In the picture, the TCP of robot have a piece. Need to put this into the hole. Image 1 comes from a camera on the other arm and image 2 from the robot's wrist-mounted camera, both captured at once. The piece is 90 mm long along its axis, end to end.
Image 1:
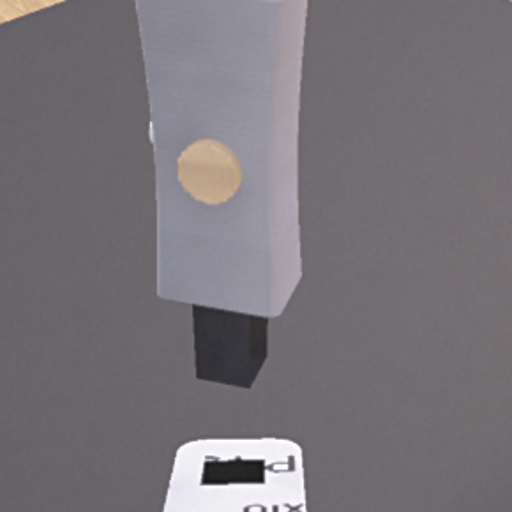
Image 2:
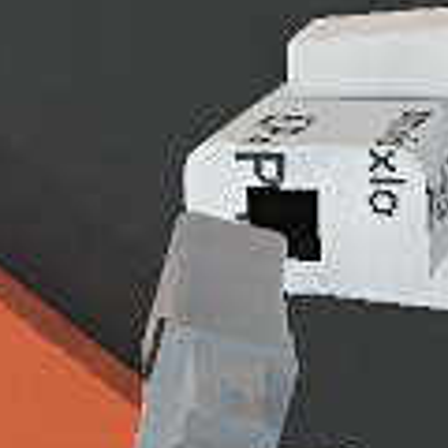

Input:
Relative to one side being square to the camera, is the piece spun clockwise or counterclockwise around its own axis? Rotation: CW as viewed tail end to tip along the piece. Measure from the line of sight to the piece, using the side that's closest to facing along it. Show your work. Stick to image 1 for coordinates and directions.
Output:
Across its tip, its midline runs from (206, 363) to (259, 373)
Square to the camera, that would run from (204, 369) to (260, 367)
So it's rolled about 20° clockwise
So: Clockwise

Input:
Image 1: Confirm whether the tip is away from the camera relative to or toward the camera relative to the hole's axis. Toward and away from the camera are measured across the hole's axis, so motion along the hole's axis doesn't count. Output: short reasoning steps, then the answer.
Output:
Image 1: tip at (232, 368), hole at (233, 471)
Image 2: tip at (216, 257), hole at (283, 223)
Let g be the gap along the axis, d the offset away from image 1's camera, and s the offset to the right in image 1
s ≈ 0.2 mm
In image 1 it looks 12.3 mm out along the axis: 0.92 g + 0.4 d = 12.3
In image 2 it looks -2.1 mm across the axis (down is positive): -0.66 d - 0.76 s = -2.1
Solving: g = 12.1 mm, d = 3.0 mm
So: Away

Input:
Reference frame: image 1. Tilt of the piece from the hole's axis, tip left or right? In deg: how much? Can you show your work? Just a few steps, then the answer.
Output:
Tip at (232, 368)
30 mm back along its center line: (226, 128)
If it were straight, that would be at (226, 106)
The difference has a component of 0.1 px right
At about 9.6 px/mm, that's 0.1 / 9.6 = 0.0 mm
Its tail end leans asin(0.0 / 30) = 0° that way
So: 0°

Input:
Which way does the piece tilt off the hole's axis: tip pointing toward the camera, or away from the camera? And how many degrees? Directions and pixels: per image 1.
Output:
Away, 19°

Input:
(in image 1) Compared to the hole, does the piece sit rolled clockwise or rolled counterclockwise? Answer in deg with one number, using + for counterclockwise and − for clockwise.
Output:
-17

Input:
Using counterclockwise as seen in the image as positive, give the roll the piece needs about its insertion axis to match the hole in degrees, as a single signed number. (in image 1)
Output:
17
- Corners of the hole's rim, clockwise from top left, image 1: (203, 459), (265, 459), (265, 484), (199, 485)
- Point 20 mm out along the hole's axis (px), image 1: (229, 310)
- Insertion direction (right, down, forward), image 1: [-0.01, 0.95, 0.32]
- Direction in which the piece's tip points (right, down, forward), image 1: [-0.05, 0.79, 0.61]
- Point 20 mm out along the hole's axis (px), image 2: (218, 285)
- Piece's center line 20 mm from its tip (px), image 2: (214, 323)
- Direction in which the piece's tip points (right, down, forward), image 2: [-0.05, -0.18, 0.98]
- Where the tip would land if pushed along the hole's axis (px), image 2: (255, 221)
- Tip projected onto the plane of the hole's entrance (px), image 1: (234, 462)

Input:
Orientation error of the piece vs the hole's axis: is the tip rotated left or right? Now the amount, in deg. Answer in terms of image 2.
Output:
Left, 19°

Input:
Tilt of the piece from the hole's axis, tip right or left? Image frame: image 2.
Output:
Left
